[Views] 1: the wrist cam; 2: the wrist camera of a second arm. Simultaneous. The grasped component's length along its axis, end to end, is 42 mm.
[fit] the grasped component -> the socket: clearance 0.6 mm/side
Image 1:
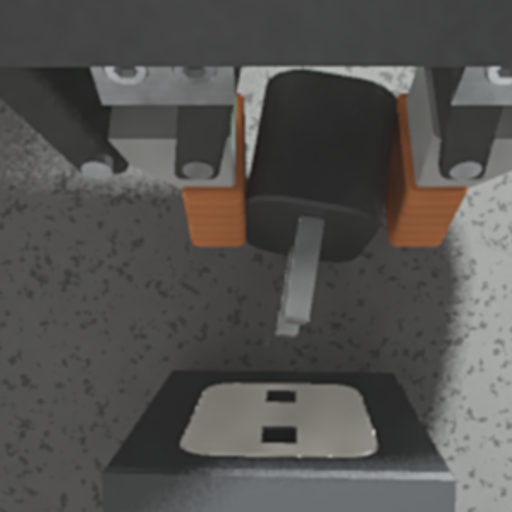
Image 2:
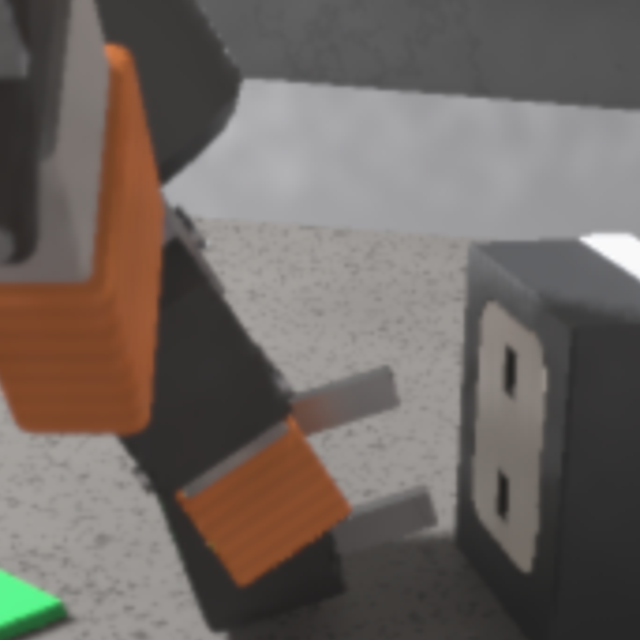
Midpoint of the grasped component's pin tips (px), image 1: (290, 329)
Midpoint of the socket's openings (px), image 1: (280, 413)
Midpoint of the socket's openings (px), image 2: (506, 435)
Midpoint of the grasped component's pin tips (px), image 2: (414, 445)
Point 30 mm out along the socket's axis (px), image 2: (332, 447)
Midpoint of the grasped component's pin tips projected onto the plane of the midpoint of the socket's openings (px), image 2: (502, 439)
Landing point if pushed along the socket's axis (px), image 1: (289, 411)
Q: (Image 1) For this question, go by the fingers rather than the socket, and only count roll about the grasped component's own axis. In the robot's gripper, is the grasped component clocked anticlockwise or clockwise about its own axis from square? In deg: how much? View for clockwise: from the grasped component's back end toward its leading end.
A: Anticlockwise, 1.5 degrees
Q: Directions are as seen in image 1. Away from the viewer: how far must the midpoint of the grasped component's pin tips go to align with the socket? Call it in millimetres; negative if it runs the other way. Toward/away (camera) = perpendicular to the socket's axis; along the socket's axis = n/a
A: -1.3
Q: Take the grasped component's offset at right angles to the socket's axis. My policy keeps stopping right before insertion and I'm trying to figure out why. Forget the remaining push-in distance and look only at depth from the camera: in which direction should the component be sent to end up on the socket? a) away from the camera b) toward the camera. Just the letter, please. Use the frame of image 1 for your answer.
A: b
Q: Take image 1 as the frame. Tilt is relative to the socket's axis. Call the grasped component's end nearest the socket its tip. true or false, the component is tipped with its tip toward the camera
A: true
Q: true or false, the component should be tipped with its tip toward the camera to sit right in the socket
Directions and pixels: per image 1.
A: false
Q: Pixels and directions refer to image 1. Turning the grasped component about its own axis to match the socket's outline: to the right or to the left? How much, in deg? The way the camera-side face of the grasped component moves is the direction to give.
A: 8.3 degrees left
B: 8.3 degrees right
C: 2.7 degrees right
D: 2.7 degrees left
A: D
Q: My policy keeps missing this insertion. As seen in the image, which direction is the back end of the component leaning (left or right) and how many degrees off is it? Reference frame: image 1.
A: Right, 9.1 degrees
